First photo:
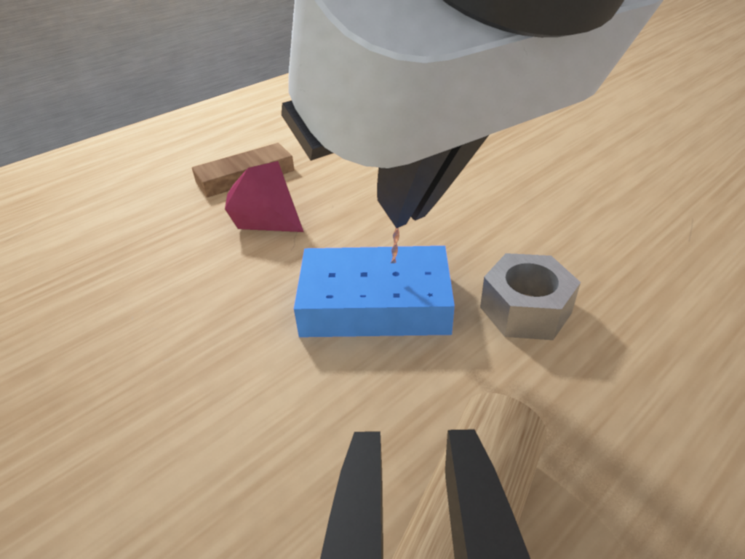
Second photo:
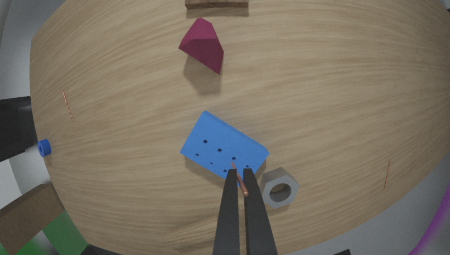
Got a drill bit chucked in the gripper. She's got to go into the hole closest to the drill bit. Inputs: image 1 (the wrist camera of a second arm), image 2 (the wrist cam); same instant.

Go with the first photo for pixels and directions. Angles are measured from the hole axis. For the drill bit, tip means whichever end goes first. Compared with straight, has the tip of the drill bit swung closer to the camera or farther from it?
closer
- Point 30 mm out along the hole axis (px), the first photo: (395, 223)
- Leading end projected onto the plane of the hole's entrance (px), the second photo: (232, 159)
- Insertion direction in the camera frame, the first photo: [0.04, 0.76, 0.65]
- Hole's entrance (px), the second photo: (233, 158)
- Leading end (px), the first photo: (393, 262)

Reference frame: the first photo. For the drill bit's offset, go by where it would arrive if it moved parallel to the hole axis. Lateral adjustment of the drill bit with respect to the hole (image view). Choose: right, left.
Right
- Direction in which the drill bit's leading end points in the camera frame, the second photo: [-0.12, -0.13, 0.98]
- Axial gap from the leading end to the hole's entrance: 7.9 mm
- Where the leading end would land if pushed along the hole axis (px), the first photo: (393, 275)
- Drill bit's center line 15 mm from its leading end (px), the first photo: (396, 235)
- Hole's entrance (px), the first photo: (395, 274)

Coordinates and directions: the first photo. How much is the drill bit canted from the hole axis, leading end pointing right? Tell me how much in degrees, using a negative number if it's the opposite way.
-6
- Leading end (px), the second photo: (232, 162)

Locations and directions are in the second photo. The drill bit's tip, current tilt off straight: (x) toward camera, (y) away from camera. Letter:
y
